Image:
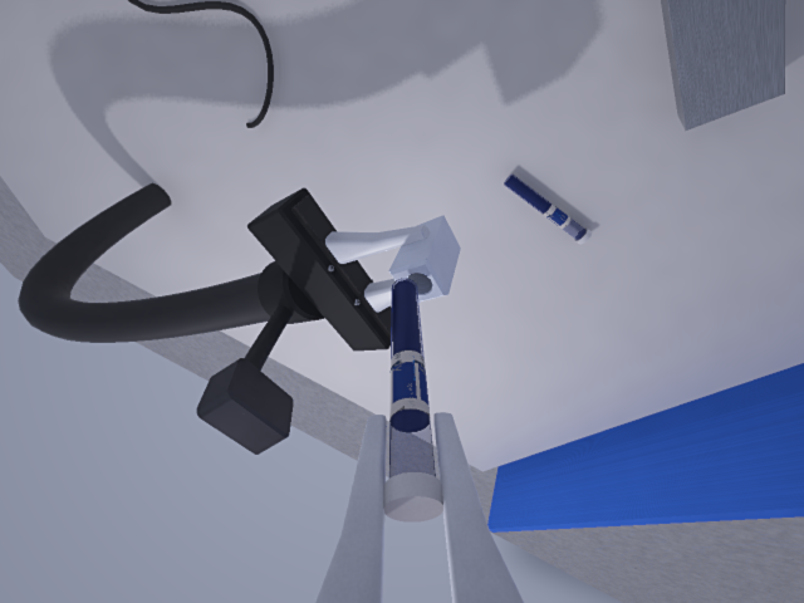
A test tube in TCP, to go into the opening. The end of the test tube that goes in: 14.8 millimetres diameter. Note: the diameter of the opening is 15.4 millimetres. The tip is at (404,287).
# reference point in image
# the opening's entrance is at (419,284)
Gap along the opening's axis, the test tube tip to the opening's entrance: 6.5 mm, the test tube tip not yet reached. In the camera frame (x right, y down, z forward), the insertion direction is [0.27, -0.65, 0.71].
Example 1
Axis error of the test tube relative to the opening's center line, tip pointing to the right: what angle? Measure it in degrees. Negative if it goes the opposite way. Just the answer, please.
-14

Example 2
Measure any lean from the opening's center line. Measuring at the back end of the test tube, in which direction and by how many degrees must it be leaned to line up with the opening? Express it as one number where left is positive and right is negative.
+14°

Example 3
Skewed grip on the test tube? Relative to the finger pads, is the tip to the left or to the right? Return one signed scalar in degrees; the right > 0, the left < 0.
0

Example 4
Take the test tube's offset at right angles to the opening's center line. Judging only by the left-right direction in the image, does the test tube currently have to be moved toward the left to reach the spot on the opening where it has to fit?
No

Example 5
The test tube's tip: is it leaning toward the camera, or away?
away

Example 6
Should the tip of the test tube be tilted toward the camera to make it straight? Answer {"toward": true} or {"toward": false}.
{"toward": true}

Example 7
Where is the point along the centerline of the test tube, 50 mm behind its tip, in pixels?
(407,351)

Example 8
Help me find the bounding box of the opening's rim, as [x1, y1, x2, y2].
[406, 273, 432, 294]

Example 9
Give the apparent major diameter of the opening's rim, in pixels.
26 px

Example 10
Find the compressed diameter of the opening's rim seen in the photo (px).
20 px

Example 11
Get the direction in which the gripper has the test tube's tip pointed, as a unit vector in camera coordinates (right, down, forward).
[-0.02, -0.60, 0.80]

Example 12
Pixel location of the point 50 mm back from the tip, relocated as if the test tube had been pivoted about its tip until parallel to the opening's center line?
(376,355)

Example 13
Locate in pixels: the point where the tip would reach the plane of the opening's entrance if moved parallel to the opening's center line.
(407,280)
